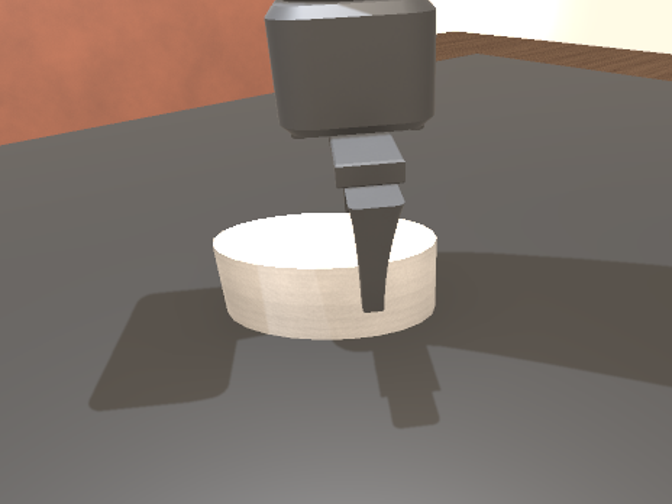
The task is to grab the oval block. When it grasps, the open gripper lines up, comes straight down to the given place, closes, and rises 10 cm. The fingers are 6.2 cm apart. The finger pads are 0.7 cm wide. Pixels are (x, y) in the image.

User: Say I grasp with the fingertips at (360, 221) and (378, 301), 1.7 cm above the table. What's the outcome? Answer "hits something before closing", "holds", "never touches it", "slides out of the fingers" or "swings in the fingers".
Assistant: holds
